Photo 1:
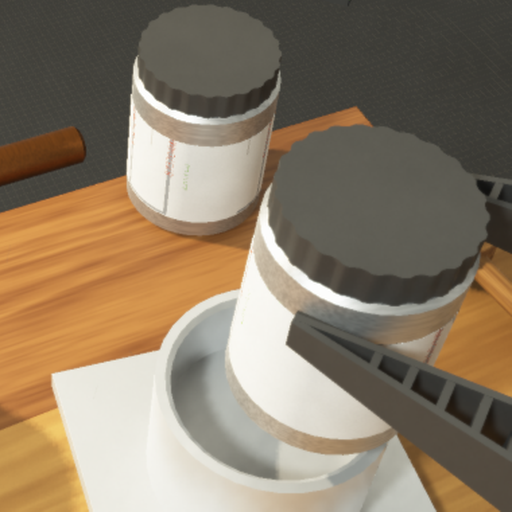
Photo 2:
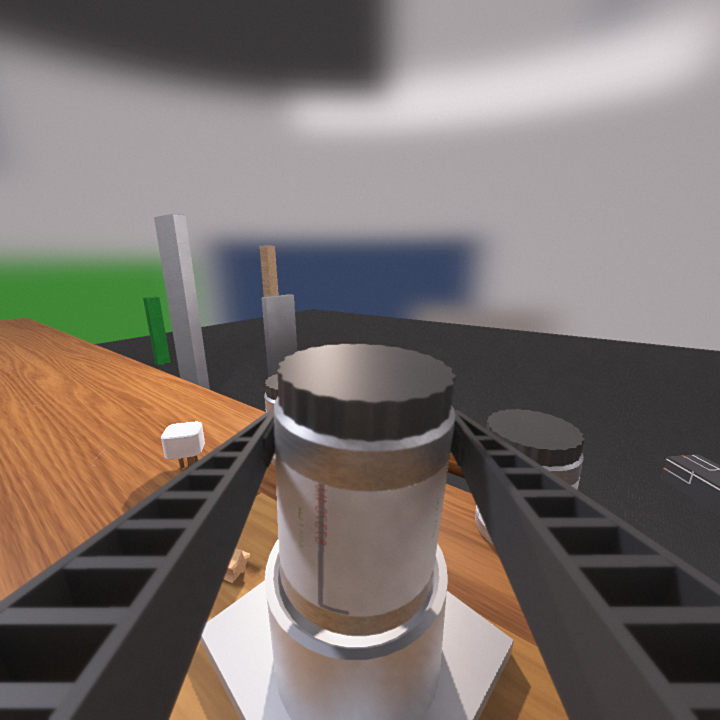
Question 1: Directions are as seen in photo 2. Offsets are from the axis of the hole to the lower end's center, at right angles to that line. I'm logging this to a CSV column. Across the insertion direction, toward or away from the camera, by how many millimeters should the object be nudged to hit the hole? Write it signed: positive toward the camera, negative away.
-13

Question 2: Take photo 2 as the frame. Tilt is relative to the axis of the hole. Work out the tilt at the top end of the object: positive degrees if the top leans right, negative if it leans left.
+3°

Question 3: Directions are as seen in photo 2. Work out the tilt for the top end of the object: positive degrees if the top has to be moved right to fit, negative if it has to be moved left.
-3°
